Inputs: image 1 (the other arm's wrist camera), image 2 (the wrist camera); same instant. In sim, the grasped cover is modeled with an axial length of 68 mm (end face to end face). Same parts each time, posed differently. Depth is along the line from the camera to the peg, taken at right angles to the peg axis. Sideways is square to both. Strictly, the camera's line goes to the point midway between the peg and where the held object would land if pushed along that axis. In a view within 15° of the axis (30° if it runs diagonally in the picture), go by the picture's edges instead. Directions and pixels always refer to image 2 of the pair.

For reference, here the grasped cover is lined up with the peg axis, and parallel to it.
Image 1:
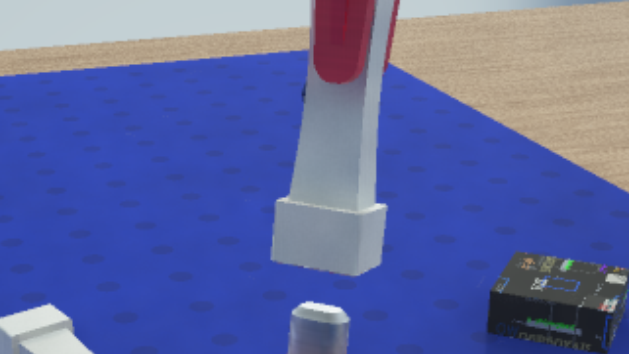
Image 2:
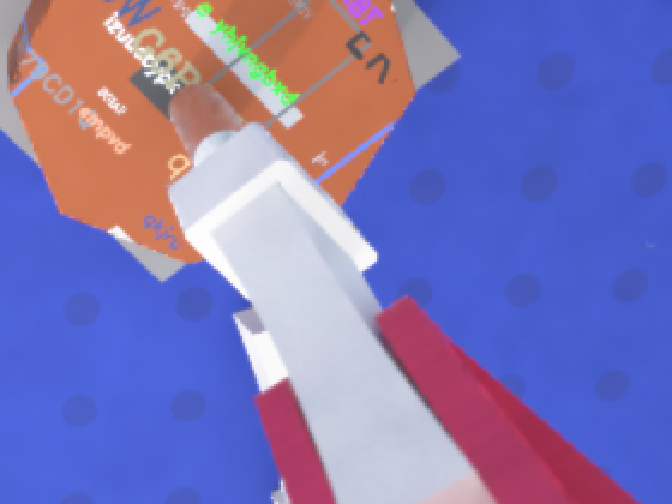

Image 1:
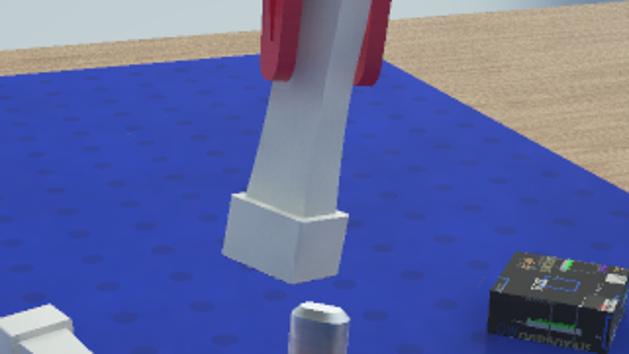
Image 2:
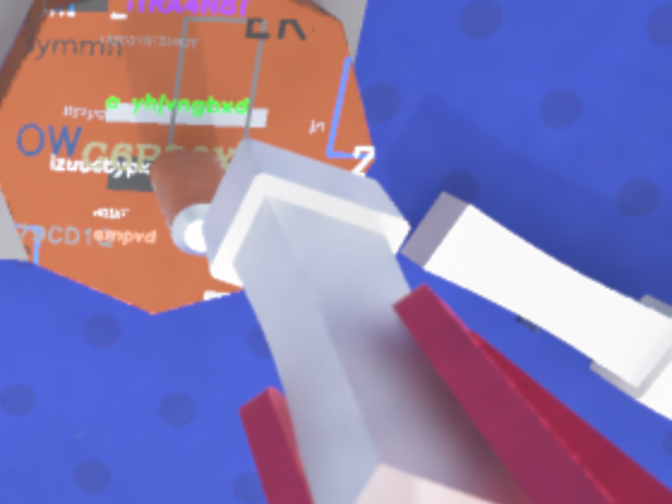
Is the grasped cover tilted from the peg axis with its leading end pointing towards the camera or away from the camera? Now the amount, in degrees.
away, 5°

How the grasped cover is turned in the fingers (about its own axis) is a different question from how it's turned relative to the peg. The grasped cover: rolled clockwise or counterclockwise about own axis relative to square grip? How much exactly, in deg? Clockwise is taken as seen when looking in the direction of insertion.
counterclockwise, 28°

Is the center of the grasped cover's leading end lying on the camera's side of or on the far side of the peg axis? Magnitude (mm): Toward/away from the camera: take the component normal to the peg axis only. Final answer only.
camera's side, 6 mm
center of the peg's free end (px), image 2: (215, 236)

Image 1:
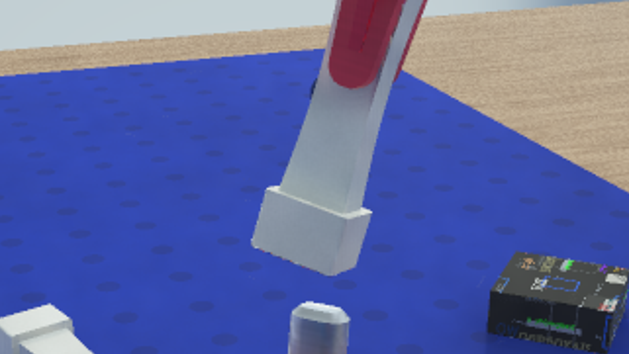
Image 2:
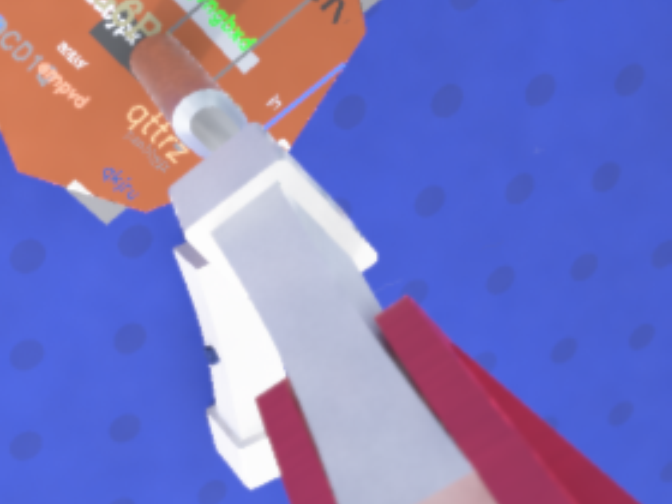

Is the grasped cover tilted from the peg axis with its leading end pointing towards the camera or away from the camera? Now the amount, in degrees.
away, 10°

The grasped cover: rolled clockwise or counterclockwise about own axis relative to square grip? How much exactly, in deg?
0°

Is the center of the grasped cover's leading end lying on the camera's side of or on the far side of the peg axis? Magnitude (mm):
far side, 7 mm
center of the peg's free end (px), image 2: (215, 130)

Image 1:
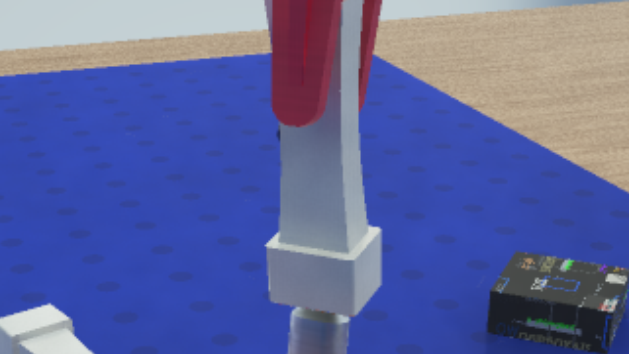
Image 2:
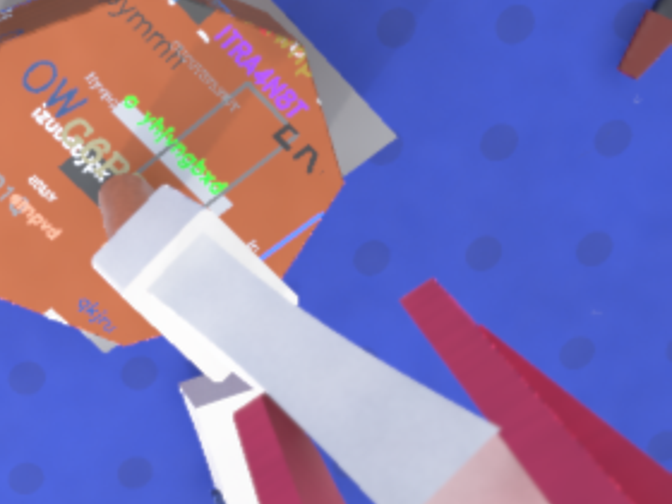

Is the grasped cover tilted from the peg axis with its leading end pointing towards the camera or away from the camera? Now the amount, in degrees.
away, 6°

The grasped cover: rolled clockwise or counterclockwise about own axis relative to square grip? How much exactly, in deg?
0°

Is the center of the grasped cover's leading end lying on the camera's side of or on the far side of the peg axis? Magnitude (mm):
camera's side, 4 mm
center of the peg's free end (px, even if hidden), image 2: (154, 274)

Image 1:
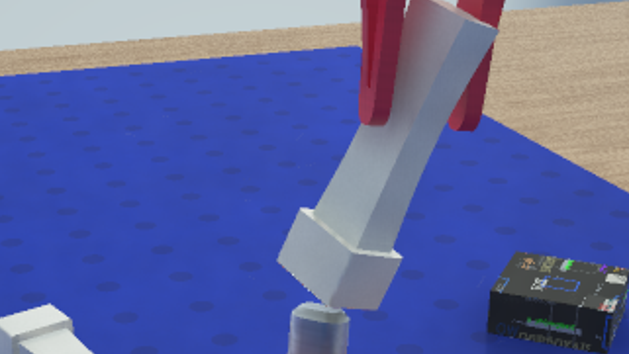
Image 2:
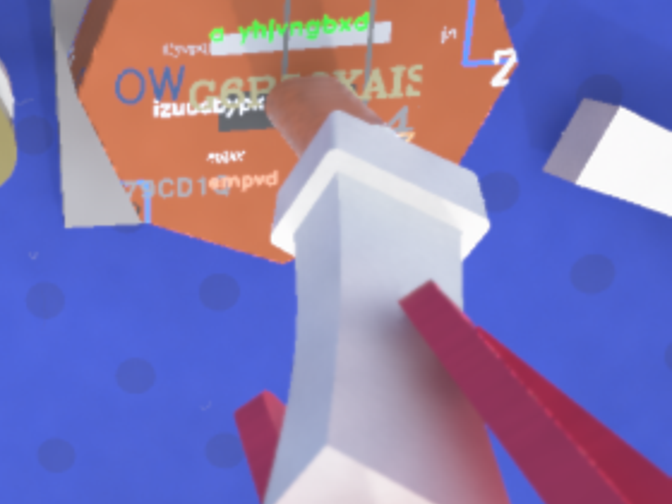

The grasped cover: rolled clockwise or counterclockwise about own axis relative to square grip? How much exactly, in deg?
counterclockwise, 23°

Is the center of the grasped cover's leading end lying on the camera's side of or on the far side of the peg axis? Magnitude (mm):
far side, 2 mm
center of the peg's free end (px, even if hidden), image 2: (360, 161)
